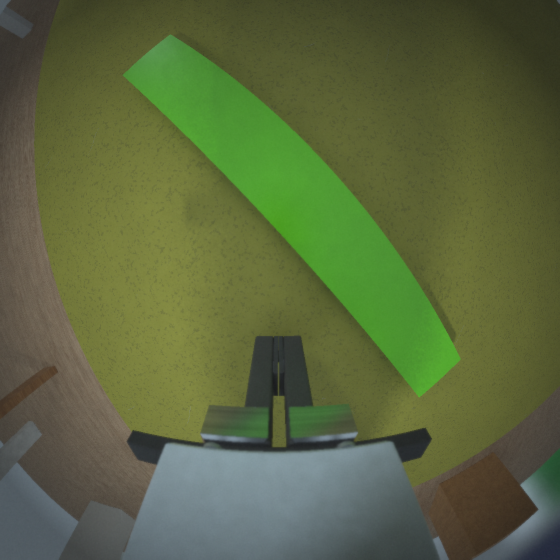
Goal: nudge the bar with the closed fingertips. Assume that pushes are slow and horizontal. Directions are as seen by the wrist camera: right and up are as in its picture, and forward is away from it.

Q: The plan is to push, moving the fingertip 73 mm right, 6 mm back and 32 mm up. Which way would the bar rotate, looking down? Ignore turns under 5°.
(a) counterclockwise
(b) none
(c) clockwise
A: a

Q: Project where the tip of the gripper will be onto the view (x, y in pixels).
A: [418, 281]

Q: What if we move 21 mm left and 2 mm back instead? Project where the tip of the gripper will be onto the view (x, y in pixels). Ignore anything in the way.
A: [235, 346]

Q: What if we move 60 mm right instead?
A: [390, 342]
